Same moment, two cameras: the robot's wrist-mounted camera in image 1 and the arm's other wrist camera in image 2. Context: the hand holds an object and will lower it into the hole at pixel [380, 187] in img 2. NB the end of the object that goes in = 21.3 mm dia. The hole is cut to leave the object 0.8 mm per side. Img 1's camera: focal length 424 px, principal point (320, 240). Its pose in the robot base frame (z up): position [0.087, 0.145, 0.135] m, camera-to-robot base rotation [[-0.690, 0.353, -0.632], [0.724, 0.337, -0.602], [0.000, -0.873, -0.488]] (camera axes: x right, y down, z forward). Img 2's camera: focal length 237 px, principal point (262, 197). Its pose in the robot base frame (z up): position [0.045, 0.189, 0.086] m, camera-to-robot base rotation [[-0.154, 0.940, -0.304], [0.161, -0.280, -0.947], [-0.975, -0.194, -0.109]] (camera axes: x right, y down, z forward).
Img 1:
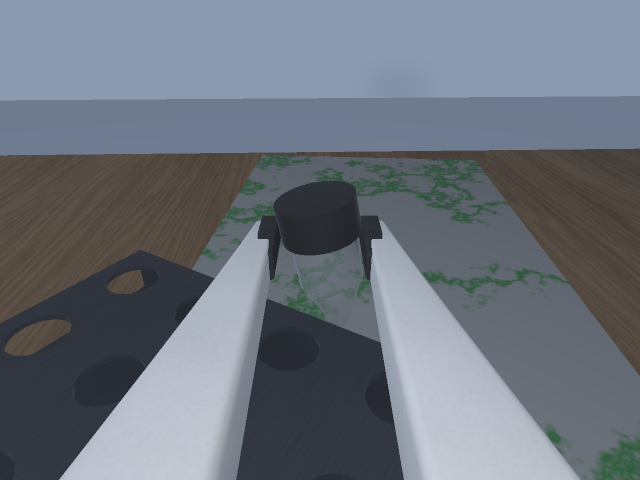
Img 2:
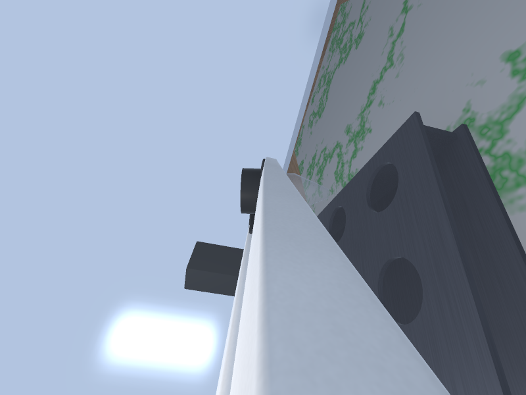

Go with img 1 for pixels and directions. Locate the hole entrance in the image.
(399, 396)

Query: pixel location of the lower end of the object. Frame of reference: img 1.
(340, 320)

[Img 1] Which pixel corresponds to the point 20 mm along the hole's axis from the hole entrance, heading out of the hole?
(405, 350)

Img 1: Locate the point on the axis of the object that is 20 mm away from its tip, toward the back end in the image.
(330, 275)

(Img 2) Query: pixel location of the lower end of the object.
(328, 193)

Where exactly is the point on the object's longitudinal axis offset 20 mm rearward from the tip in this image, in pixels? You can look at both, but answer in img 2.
(292, 192)

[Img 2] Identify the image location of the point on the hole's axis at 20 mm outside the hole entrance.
(339, 178)

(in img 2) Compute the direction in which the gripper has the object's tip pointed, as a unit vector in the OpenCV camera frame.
[1.00, 0.03, 0.02]

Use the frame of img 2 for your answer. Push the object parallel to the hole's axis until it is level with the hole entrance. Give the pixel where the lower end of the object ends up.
(348, 197)

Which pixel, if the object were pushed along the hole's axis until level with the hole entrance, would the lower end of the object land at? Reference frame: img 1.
(340, 347)

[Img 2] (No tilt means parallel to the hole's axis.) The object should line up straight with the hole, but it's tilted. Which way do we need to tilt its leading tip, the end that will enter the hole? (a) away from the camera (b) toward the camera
a

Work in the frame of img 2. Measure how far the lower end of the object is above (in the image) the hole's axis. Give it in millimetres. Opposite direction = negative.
-8.5

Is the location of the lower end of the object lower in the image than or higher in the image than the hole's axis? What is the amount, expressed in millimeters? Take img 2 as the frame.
8.5 mm lower

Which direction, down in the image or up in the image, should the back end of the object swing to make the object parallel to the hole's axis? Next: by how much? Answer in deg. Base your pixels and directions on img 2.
10 deg up

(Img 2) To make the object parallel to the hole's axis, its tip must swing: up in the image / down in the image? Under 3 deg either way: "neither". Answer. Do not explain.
down

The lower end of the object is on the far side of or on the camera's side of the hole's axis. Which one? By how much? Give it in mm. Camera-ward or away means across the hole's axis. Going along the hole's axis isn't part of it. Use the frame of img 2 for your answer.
27.9 mm to the far side

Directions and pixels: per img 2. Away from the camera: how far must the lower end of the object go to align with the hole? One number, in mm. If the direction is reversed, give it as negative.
-27.9

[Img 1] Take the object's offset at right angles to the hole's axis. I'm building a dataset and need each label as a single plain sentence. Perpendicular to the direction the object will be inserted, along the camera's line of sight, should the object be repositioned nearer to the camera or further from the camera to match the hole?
It should be repositioned nearer to the camera.

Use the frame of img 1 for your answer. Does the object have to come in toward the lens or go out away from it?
in
